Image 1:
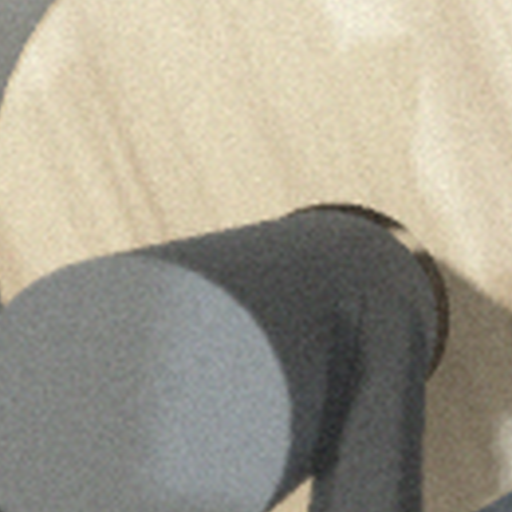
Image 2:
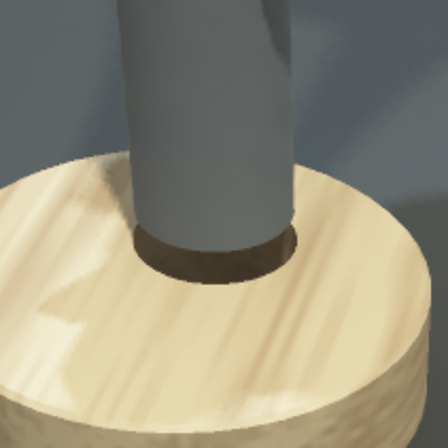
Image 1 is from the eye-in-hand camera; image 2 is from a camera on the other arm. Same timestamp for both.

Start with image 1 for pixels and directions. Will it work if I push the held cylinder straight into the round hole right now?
Yes. It's lined up and straight, so guide it straight in.
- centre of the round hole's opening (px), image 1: (338,314)
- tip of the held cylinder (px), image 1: (326,320)
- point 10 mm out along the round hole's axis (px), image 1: (317,324)
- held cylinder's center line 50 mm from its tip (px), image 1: (188,388)
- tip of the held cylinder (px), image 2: (214,208)
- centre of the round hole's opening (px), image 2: (215,238)
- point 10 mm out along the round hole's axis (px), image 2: (212,182)
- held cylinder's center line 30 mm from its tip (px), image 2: (205,25)
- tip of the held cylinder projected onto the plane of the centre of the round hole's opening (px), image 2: (216,238)
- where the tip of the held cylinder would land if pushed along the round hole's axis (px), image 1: (338,315)
